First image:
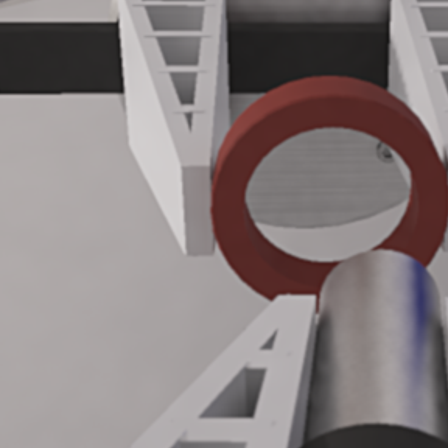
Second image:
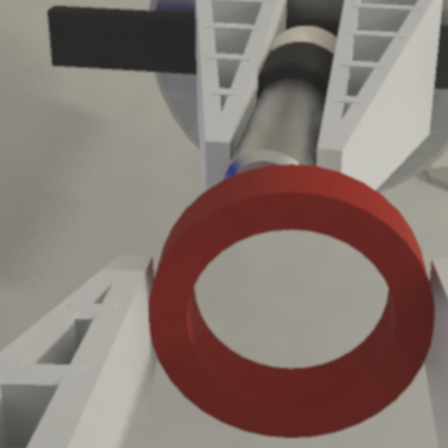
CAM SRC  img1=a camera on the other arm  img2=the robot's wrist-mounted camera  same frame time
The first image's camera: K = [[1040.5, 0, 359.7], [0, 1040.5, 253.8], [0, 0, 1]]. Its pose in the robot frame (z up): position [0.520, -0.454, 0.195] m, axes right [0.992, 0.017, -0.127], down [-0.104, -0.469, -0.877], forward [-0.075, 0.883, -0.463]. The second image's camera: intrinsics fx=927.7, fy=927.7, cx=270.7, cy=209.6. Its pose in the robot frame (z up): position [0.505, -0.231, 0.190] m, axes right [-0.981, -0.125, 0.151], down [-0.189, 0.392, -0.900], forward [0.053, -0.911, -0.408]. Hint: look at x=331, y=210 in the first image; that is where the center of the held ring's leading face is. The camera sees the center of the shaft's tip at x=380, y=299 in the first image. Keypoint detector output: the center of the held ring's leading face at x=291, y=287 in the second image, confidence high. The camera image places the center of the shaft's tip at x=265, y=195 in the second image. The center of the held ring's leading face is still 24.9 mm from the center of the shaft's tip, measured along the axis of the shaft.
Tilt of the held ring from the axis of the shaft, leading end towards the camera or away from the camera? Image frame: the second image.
Away
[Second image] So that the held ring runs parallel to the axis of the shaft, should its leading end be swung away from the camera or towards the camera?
Towards
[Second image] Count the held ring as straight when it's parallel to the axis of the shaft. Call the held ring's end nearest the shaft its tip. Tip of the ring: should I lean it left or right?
Right.
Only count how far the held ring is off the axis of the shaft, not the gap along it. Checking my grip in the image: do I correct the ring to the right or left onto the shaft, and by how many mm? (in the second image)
Left, 6.4 mm
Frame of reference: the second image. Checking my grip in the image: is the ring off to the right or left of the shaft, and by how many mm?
Right, 6.4 mm
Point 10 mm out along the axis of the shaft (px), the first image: x=380, y=259
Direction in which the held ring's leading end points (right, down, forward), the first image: [0.08, 0.44, -0.89]
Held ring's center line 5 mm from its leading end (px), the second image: x=291, y=308
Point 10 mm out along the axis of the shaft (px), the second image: x=255, y=226
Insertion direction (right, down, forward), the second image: [0.13, -0.43, 0.89]
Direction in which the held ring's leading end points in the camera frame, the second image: [0.02, -0.42, 0.91]
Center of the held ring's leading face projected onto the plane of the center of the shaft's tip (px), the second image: x=310, y=199
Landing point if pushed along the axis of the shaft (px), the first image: x=321, y=299
